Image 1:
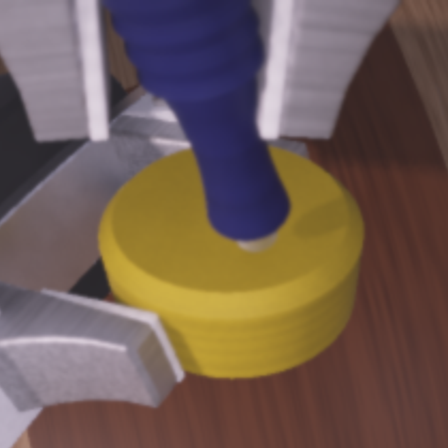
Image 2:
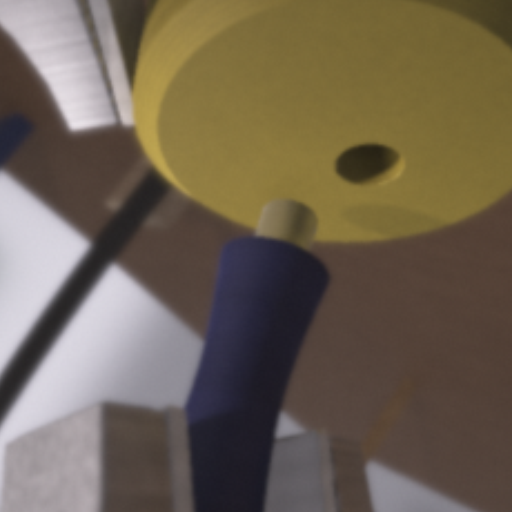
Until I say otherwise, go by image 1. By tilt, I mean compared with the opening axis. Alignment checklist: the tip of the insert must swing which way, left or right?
left
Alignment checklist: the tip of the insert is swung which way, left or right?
right
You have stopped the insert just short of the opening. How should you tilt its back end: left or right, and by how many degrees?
Right, 8.0°
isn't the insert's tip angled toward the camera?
no
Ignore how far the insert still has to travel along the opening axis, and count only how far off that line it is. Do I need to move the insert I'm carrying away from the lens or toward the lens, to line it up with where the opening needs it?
I need to move it away from the lens.
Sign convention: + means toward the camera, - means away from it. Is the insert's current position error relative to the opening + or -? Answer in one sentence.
The error is +.
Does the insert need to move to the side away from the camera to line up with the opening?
Yes
